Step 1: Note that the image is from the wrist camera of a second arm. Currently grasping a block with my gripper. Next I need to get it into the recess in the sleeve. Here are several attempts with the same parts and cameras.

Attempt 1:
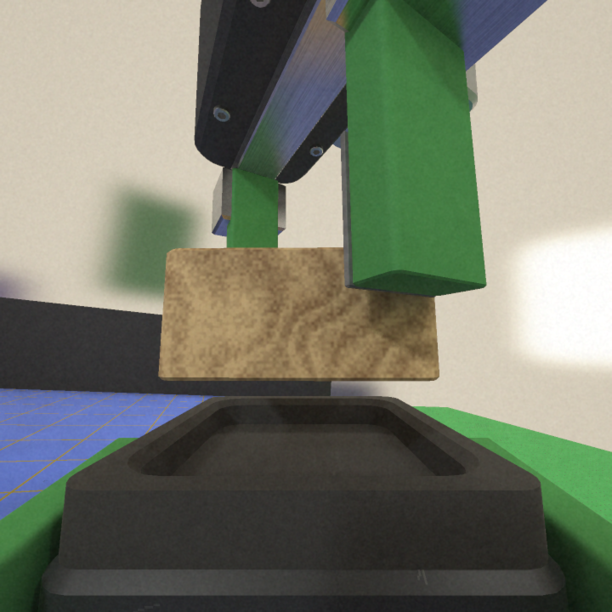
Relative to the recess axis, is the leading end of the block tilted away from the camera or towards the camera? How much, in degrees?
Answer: 0°
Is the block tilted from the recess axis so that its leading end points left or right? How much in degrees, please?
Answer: 0°
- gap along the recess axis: 13.4 mm

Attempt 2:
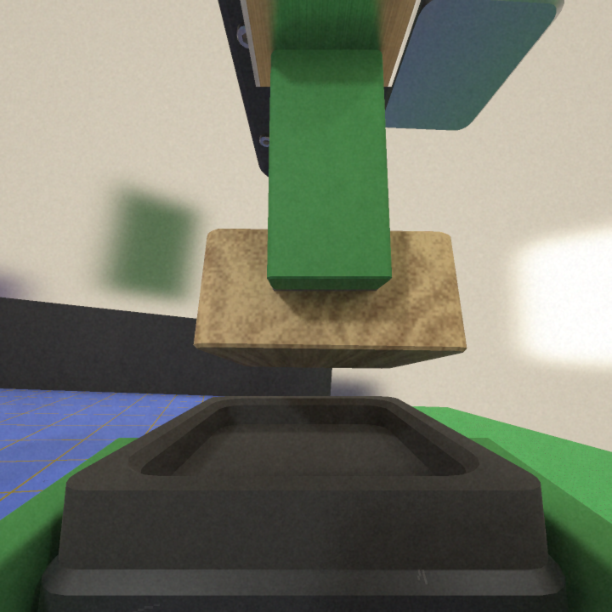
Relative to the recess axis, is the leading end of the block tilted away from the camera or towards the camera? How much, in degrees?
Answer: 8° towards
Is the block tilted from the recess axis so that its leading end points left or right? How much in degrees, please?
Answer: 1° left
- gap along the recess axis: 15.2 mm

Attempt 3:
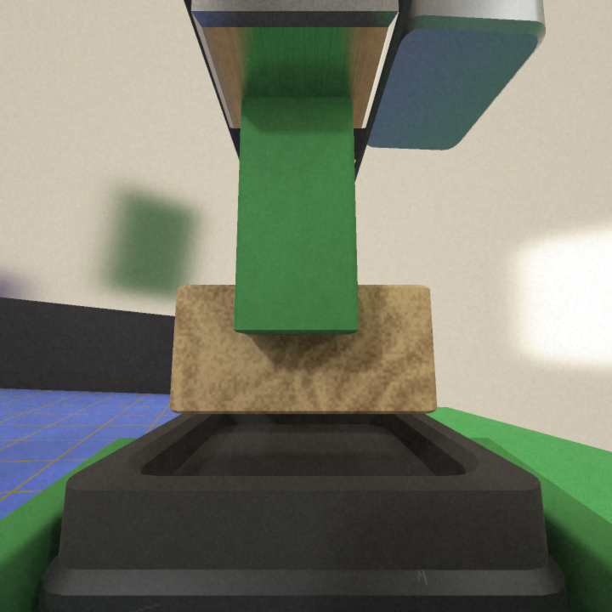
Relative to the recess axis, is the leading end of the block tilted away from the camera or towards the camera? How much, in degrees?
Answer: 0°
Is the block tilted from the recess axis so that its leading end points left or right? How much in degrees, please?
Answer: 0°
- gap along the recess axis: 7.4 mm

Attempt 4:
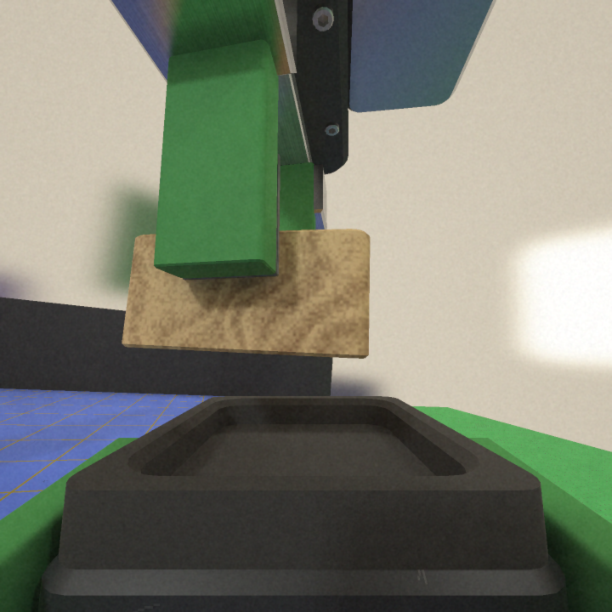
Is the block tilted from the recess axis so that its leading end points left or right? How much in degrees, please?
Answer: 2° left
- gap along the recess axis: 17.8 mm

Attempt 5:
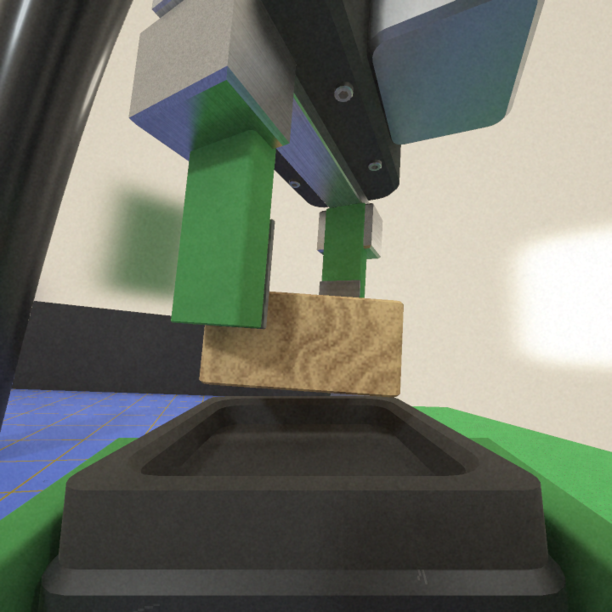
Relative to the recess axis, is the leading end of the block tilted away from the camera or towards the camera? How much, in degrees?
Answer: 2° away
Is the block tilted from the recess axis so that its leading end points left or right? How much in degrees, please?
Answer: 4° left
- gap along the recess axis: 9.7 mm

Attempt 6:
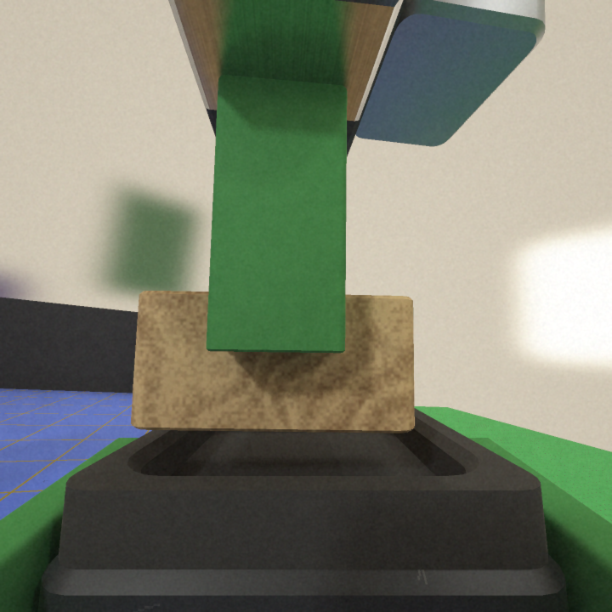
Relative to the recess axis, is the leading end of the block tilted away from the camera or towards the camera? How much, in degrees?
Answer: 3° away
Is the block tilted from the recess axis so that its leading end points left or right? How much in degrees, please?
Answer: 1° left
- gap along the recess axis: 6.4 mm

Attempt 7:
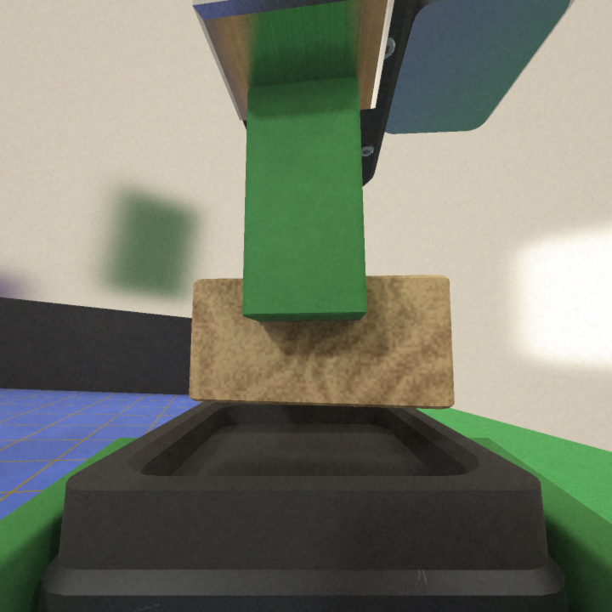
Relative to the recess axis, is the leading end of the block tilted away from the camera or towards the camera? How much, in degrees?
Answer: 3° away
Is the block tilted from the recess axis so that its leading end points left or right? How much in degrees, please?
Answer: 0°
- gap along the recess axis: 9.8 mm

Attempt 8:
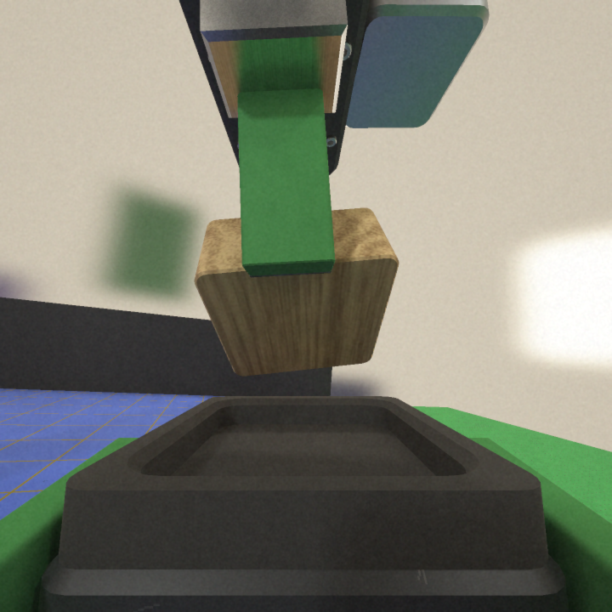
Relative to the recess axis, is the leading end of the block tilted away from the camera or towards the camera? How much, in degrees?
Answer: 34° towards
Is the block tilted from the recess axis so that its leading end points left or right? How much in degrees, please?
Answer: 6° right
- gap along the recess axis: 23.9 mm
